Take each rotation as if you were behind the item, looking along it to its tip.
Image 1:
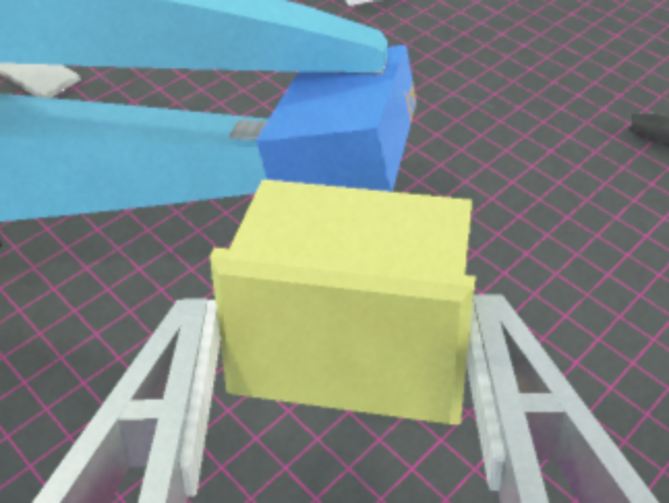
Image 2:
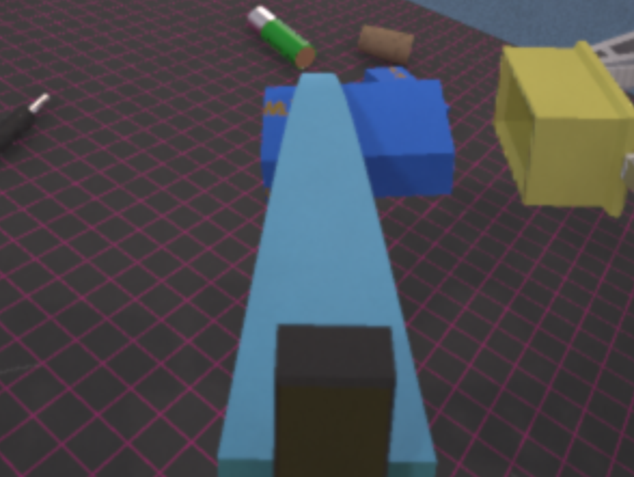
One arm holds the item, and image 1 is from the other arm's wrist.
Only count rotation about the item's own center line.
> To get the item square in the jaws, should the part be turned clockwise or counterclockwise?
counterclockwise
